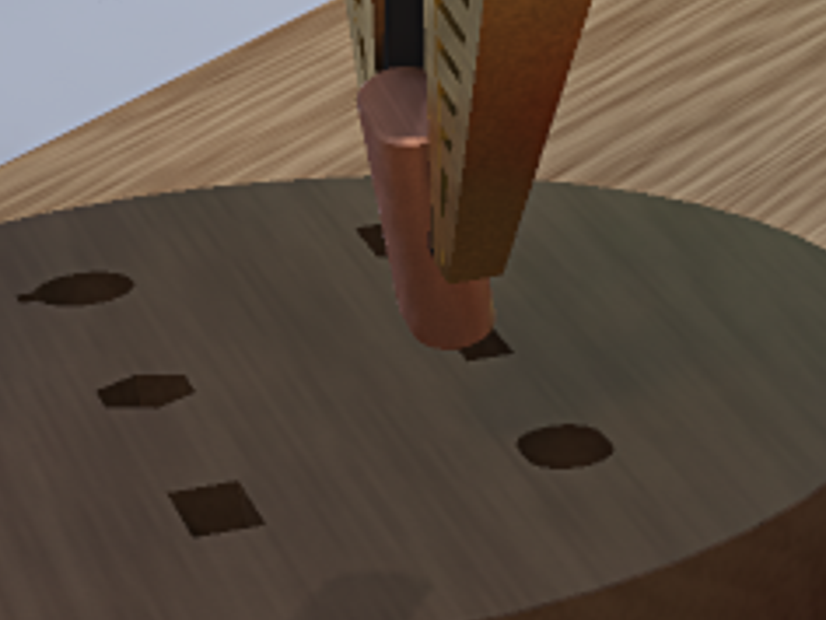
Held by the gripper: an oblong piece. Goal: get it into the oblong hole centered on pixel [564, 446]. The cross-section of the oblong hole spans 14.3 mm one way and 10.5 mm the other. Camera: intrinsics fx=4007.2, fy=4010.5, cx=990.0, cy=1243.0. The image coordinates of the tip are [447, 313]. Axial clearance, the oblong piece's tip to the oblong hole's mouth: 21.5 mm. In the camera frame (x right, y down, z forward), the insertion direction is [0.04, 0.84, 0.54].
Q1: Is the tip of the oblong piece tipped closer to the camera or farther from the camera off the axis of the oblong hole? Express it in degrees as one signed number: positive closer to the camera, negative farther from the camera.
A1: -21
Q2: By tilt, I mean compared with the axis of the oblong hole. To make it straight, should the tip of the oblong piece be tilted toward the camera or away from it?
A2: The tip should be tilted 21° toward the camera.
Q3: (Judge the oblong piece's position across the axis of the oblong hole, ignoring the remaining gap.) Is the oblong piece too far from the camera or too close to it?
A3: Too close to the camera, by 12.1 mm.
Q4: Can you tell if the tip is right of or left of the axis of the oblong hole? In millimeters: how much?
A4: Left, 11.7 mm
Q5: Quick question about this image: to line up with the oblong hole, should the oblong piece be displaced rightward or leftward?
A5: It should be displaced rightward.
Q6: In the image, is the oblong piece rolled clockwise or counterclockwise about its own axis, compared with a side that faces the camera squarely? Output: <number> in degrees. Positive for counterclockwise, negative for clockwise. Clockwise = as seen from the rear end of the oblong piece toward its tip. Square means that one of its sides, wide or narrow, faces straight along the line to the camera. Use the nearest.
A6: 14
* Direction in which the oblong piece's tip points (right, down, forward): [0.04, 0.58, 0.81]
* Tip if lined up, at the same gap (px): [546, 269]
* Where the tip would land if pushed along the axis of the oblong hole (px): [468, 494]
